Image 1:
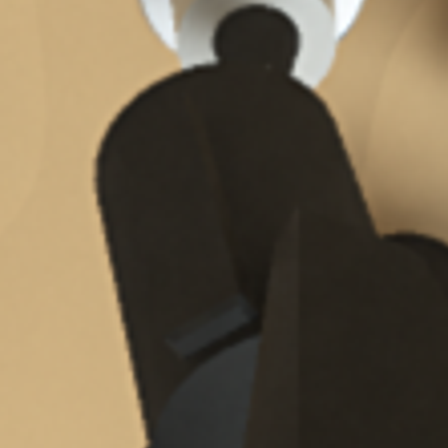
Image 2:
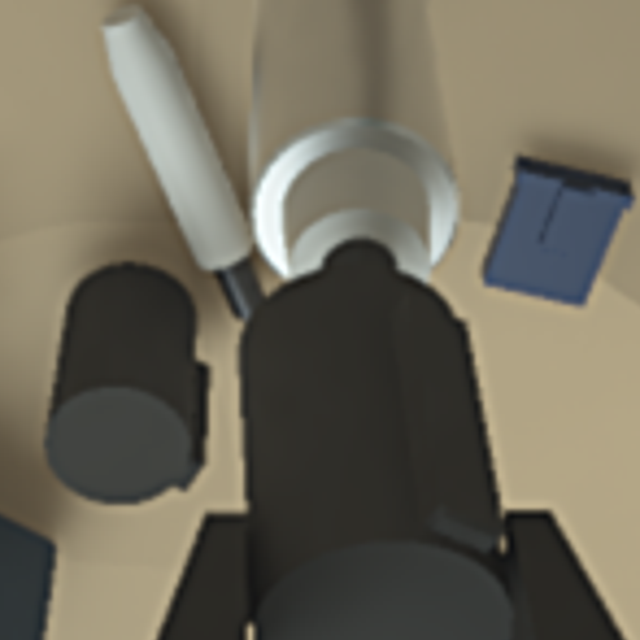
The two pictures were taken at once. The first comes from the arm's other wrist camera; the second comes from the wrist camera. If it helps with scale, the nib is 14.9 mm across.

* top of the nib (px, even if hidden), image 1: (260, 88)
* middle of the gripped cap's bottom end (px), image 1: (217, 165)
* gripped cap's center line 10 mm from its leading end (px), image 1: (239, 241)
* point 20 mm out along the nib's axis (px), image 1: (270, 230)
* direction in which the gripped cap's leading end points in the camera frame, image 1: [-0.12, -0.56, 0.82]
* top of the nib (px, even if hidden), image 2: (361, 312)
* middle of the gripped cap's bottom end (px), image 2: (349, 349)
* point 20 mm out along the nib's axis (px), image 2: (370, 439)
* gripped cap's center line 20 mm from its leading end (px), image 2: (369, 515)
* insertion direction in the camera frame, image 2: [0.02, -0.55, 0.83]
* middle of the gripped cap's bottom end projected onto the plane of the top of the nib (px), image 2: (345, 280)
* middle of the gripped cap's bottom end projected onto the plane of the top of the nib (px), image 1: (214, 86)

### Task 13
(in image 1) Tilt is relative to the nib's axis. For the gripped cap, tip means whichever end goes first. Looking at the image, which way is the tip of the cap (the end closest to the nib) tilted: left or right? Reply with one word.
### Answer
left

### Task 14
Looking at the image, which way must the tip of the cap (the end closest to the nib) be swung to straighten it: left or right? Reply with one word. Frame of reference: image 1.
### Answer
right

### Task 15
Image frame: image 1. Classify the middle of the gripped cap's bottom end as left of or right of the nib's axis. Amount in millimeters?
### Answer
left, 3.7 mm

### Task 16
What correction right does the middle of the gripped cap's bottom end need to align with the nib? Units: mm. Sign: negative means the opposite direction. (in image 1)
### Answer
3.7

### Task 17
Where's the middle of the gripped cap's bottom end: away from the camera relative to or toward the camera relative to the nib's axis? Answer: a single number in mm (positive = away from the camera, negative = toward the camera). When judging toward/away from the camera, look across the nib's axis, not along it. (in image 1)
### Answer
-0.4

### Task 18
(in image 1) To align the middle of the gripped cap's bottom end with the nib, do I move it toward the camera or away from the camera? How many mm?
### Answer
away, 0.4 mm
